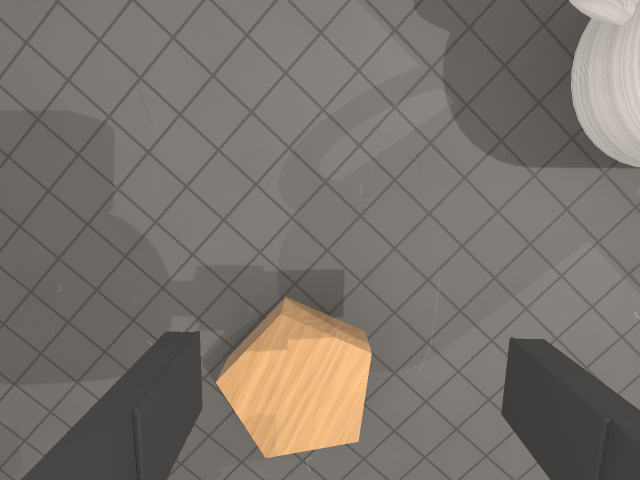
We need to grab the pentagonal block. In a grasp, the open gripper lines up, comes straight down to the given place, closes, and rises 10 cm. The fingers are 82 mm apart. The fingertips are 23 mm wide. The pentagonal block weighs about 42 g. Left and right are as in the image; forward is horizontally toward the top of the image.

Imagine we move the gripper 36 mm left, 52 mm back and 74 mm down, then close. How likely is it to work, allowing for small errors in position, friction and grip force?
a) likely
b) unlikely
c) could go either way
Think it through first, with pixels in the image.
Open fingertips: (179, 393) and (348, 396)
Their height above the table: 5 mm
Way in: a finger hits the pentagonal block at (351, 441).
Answer: b
